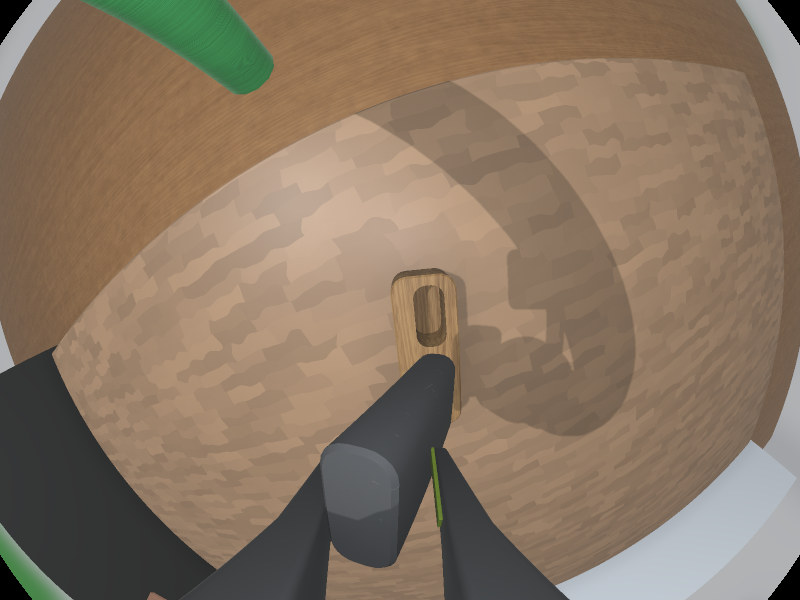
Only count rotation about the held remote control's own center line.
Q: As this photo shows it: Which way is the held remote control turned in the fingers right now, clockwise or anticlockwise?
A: Clockwise

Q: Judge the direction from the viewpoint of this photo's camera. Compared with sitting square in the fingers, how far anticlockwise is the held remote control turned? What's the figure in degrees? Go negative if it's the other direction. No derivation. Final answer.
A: -2
